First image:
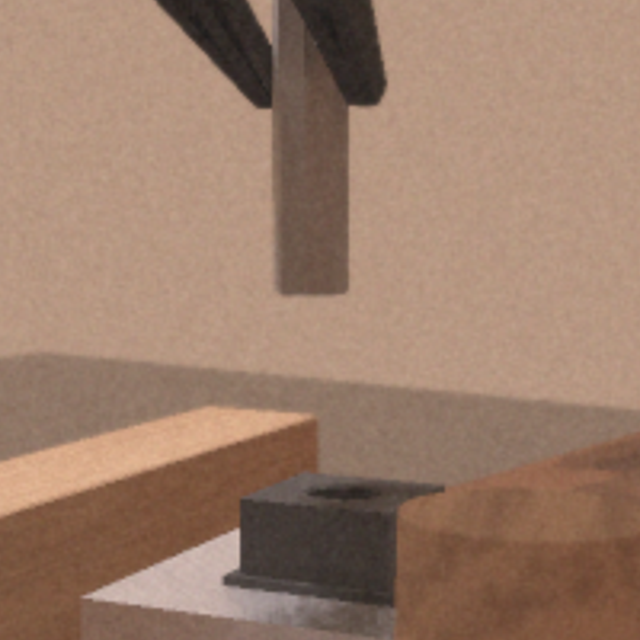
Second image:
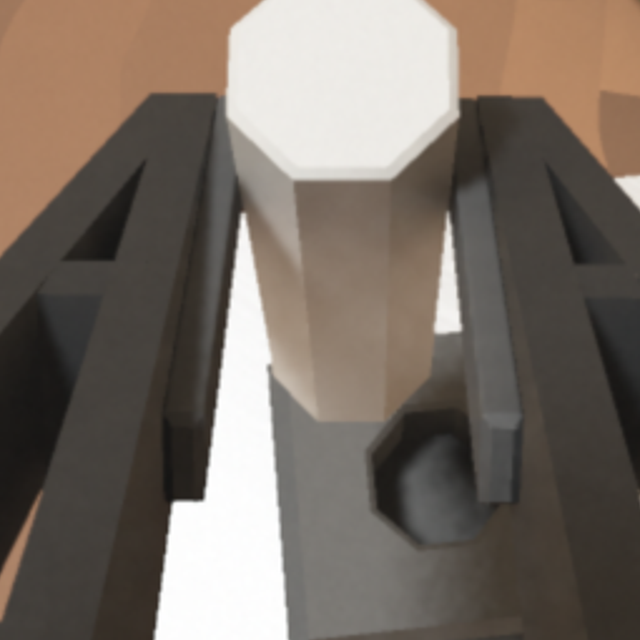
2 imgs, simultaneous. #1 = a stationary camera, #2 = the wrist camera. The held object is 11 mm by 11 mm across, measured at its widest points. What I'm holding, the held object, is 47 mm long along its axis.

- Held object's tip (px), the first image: (310, 294)
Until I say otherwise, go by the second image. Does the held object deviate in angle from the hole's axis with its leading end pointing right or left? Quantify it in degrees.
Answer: Right, 1°
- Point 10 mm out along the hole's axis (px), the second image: (445, 447)
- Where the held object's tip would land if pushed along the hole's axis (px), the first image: (309, 483)
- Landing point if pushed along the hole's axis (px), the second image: (349, 442)
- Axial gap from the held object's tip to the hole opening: 30.5 mm
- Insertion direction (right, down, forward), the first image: [0.00, 0.99, 0.13]
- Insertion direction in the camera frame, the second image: [-0.03, 0.45, 0.89]
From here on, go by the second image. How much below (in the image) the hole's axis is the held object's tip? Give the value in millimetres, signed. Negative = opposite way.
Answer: -2.6
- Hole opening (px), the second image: (439, 473)
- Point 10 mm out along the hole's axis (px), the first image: (344, 428)
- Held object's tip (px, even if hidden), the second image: (352, 345)
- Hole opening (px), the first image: (343, 491)
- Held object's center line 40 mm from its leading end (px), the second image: (345, 123)
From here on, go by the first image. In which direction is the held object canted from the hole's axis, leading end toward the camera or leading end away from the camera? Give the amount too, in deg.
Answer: Toward, 1°
